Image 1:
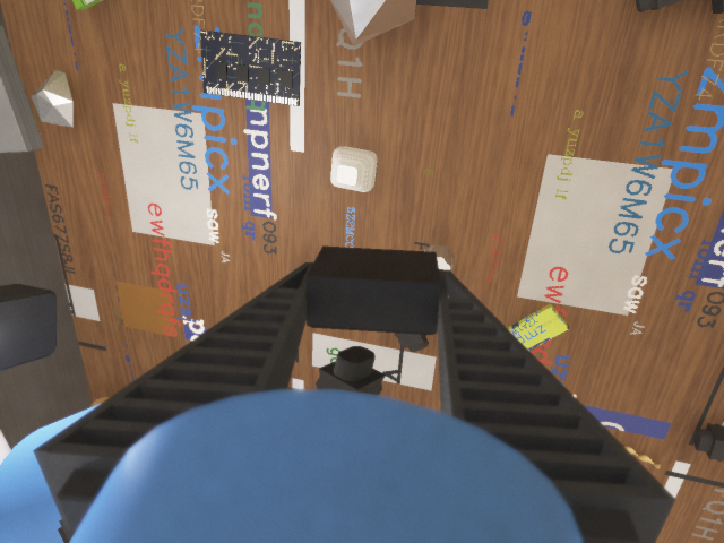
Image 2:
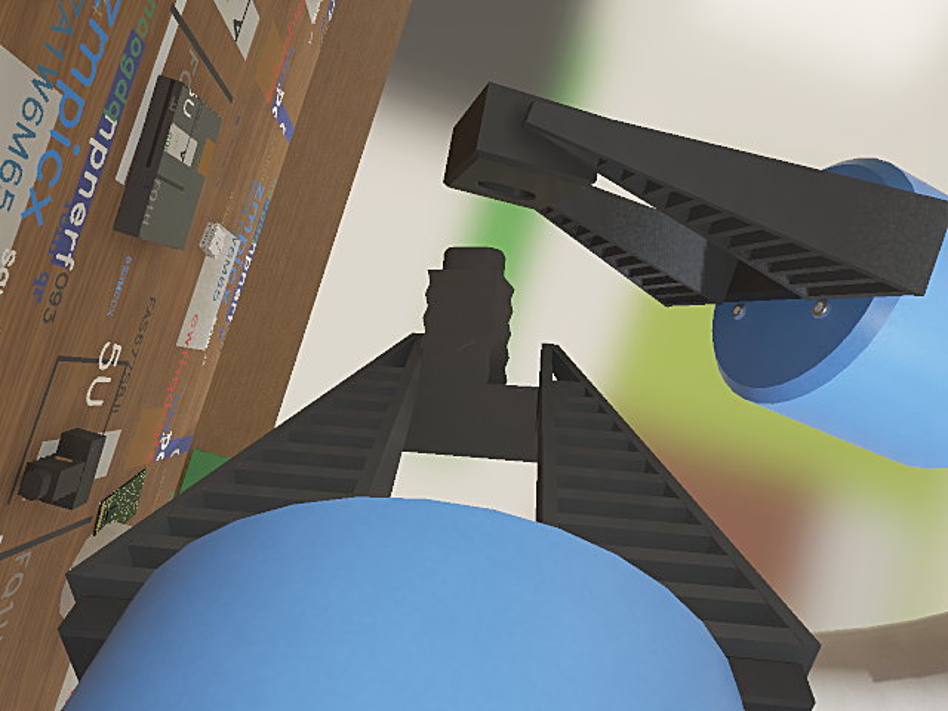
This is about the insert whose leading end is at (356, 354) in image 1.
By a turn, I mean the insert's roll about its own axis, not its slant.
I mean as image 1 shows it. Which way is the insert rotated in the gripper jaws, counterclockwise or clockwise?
Clockwise
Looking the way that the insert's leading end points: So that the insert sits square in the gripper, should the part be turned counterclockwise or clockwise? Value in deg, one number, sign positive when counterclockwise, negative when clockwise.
-14
